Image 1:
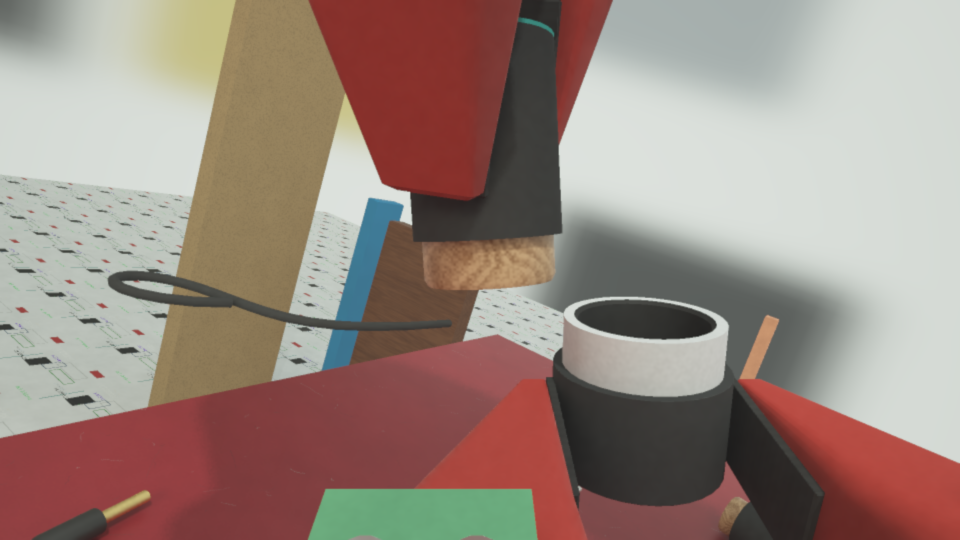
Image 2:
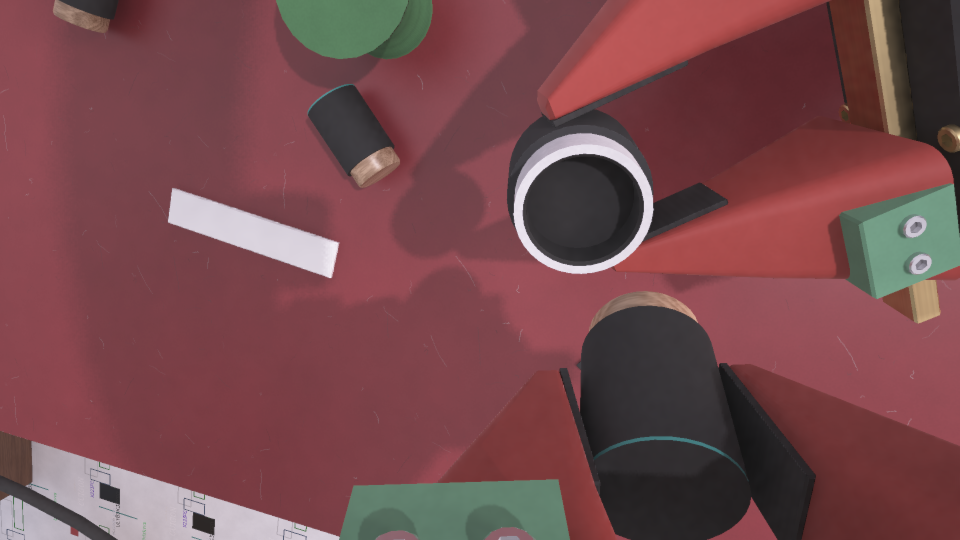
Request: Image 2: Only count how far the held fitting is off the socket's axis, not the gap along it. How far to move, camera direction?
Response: 23.9 mm toward the camera.

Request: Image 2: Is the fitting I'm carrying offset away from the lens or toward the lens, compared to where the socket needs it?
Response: It's offset away from the lens.

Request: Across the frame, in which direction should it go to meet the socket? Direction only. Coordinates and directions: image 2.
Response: left

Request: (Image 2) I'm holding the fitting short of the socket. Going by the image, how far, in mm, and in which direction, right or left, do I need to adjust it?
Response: 4.4 mm, left

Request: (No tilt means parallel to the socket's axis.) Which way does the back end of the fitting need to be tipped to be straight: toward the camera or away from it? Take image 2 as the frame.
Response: The back end needs to be tipped toward the camera.

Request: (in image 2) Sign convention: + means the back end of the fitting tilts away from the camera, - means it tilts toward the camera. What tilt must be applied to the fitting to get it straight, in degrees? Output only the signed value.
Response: -4

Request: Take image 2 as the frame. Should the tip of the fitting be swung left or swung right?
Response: It should be swung left.

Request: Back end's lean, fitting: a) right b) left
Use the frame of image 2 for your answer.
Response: b

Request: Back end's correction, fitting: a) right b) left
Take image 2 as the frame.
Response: a
